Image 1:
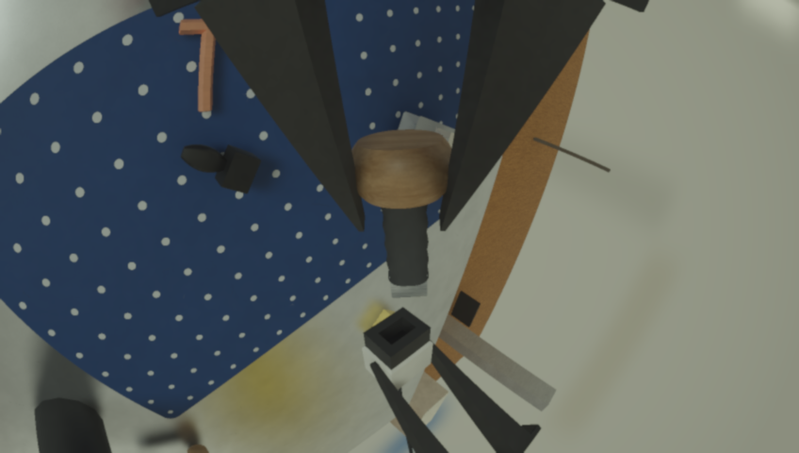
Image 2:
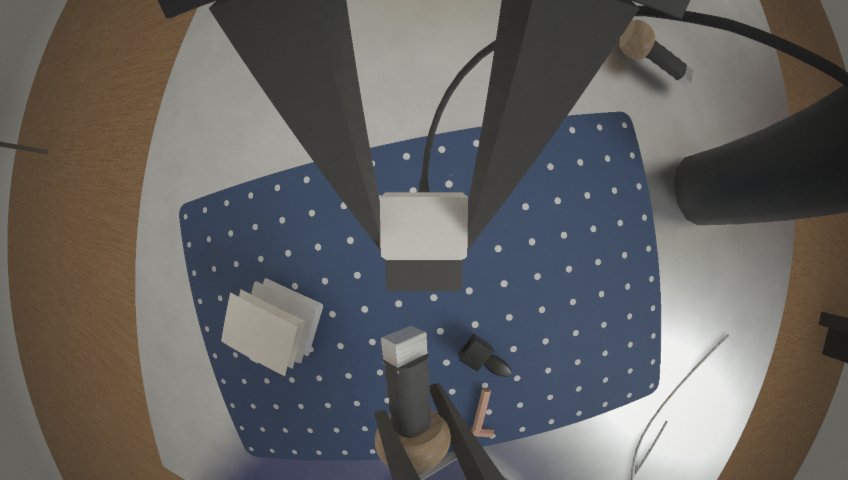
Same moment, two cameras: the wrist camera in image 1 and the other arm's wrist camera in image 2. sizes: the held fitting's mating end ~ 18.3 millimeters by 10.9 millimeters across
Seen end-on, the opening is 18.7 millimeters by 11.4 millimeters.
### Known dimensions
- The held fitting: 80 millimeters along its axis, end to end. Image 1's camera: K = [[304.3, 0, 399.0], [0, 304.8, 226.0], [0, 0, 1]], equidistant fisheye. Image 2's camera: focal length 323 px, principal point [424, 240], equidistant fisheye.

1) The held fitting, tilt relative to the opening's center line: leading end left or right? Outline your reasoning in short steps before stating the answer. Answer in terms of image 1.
Leading end at [409, 290]
50 mm back along its center line: [404, 205]
If it were straight, that would be at [410, 204]
The difference has a component of 5.9 px left
At about 2.29 px/mm, that's 5.9 / 2.29 = 2.6 mm
Its rear end leans asin(2.6 / 50) = 3° that way, so its leading end points right
Answer: right
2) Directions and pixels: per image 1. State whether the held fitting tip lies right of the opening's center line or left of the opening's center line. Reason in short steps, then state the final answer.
Leading end at [409, 290], opening at [397, 330]
Gap along the axis ≈ 25.1 mm
Pushed straight in, it lands at [408, 321]
Its miss has a component of 11.7 px right
Scale that way ≈ 1.75 px/mm
Offset = 11.7 / 1.75 = 6.7 mm
Answer: right
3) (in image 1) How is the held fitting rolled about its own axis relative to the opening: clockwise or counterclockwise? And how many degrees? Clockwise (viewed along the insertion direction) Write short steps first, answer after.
Across its leading end, its midline runs from [392, 290] to [425, 289]
Matched to the opening, that would run from [397, 298] to [420, 282]
So it's rolled about 43° clockwise
Answer: clockwise, 43°
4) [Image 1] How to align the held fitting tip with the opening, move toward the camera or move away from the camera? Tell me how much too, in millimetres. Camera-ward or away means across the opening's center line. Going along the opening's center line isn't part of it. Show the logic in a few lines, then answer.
Image 1: leading end at [409, 290], opening at [397, 330]
Image 2: leading end at [403, 334], opening at [424, 283]
Let g be the gap along the axis, d the offset away from image 1's camera, and s the offset to the right in image 1
s ≈ 6.7 mm
In image 1 it looks 21.0 mm out along the axis: 0.64 g + 0.76 d - 0.02 s = 21.0
In image 2 it looks 24.1 mm out along the axis: 0.96 g - 0.2 d + 0.19 s = 24.1
Solving: g = 25.2 mm, d = 6.6 mm
Answer: toward, 6.6 mm
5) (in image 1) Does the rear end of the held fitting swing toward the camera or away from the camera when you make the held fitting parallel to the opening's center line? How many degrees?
away, 1°
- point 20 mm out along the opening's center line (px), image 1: [396, 305]
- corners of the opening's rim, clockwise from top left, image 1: [378, 333], [402, 316], [416, 327], [391, 344]
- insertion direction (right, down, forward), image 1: [0.01, 0.86, 0.51]
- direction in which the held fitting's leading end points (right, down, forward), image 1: [0.06, 0.86, 0.51]
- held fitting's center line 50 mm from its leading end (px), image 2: [410, 416]
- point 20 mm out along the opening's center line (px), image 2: [424, 325]
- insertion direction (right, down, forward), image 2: [0.00, -0.99, -0.14]
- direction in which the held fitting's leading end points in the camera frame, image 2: [-0.05, -0.98, -0.17]
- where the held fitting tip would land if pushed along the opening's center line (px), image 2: [402, 282]
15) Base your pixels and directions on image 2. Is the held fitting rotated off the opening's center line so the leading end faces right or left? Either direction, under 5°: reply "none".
none
